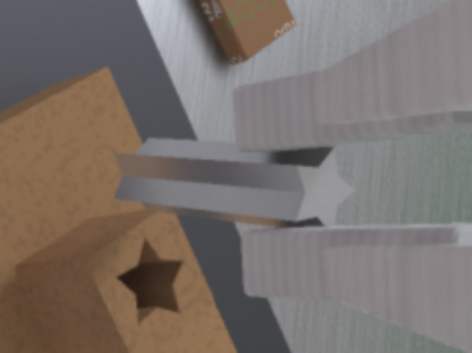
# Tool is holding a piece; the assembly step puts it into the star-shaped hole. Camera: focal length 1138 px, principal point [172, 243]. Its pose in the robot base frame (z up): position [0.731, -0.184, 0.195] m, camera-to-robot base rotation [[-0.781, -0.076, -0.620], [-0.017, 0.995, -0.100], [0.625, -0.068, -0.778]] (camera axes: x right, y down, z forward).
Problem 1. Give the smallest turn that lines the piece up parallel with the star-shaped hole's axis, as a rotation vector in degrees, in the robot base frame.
[10, 1, 0]
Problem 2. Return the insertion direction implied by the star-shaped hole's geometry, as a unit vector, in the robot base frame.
[0.00, 0.00, -1.00]
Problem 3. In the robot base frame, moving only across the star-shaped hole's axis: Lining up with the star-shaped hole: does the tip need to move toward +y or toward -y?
+y
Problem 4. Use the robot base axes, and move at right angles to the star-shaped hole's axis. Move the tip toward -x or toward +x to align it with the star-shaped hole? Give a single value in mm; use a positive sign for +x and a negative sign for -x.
-6
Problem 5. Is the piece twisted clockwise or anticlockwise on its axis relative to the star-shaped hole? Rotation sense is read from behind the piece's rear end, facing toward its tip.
clockwise
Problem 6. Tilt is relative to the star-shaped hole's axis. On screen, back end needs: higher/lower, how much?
Higher, 10°
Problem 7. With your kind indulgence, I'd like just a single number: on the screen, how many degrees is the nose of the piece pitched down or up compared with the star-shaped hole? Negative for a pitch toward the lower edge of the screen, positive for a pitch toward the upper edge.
+10°
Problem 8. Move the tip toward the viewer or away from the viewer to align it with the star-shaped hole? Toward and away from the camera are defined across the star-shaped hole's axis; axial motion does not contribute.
away
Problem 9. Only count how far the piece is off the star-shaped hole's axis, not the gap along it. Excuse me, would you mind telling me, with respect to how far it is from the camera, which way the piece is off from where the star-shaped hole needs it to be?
Too near the camera
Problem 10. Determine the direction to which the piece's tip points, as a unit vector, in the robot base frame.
[0.01, -0.17, -0.99]
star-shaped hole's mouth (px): [153, 282]
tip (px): [139, 174]
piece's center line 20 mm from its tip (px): [220, 182]
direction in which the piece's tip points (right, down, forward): [-0.62, -0.10, 0.78]
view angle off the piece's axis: 37°
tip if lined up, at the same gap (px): [164, 282]
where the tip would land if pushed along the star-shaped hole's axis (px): [128, 176]
